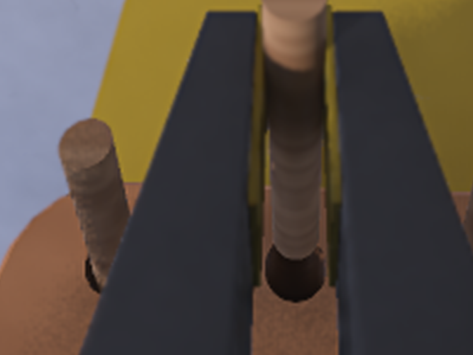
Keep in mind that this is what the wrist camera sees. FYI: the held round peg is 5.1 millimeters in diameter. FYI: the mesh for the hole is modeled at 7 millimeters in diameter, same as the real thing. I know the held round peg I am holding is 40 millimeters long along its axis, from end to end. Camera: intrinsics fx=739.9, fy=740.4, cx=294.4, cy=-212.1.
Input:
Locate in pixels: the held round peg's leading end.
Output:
(296, 233)
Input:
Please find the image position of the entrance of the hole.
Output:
(295, 267)
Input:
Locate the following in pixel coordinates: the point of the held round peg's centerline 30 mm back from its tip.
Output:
(294, 70)
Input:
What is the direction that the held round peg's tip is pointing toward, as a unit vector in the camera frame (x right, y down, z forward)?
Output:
[0.00, 0.81, 0.58]
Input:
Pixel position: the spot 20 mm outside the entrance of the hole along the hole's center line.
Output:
(295, 165)
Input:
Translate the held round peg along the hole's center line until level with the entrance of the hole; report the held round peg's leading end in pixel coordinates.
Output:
(295, 255)
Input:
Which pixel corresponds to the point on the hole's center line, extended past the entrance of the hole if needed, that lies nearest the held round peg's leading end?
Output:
(295, 245)
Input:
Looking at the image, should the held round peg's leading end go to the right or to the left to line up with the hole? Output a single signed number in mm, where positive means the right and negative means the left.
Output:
0.0
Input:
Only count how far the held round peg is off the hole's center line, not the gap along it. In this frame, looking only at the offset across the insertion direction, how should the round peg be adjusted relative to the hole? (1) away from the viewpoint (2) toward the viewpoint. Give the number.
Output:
2
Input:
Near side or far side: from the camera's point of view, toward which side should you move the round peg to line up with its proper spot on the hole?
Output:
Near side
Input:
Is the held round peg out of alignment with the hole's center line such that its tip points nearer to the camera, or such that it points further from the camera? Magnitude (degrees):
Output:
Further, 3°
